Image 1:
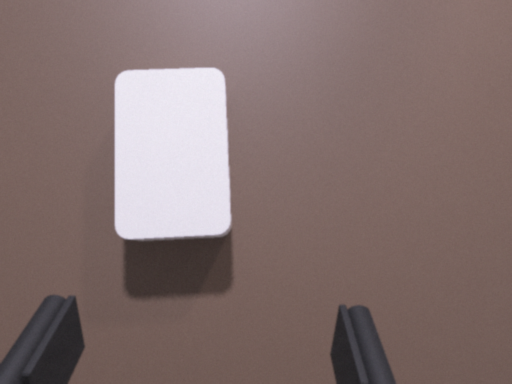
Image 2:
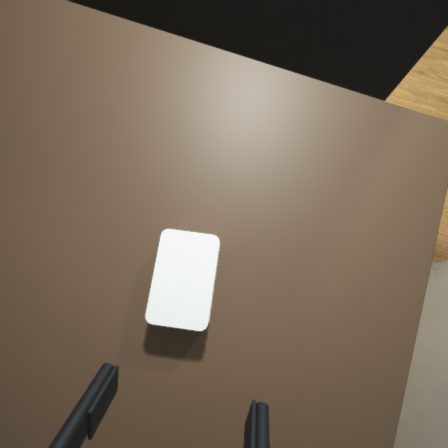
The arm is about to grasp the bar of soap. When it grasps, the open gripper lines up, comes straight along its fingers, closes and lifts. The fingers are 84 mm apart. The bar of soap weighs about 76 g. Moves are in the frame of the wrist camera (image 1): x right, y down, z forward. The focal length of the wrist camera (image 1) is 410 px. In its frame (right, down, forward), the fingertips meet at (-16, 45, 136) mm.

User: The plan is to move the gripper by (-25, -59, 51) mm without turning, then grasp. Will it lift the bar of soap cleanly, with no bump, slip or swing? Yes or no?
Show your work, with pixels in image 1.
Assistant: Open fingertips: (72, 157) and (257, 165)
Their height above the table: 24 mm
Way in: clear.
The fingers overlap it by 7 mm from their tips.
Width at the pads: 52 mm
Once gripped, the pads press on it about 5° from head-on.
Weight: about 76 g
Center of mass: (175, 156)
The pads can hold that.
Answer: Yes

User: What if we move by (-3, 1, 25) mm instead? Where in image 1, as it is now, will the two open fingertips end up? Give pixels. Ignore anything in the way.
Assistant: (101, 304) and (314, 311)

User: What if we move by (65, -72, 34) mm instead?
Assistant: (272, 121) and (473, 131)

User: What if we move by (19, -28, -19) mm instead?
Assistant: (120, 245) and (413, 256)

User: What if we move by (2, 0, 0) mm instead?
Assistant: (88, 321) and (340, 329)

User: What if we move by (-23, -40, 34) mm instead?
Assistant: (61, 198) and (264, 206)

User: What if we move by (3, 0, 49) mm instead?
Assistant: (135, 287) and (321, 293)

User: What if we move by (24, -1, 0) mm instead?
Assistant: (154, 317) and (405, 325)

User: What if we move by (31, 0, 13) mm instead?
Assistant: (181, 310) and (411, 318)
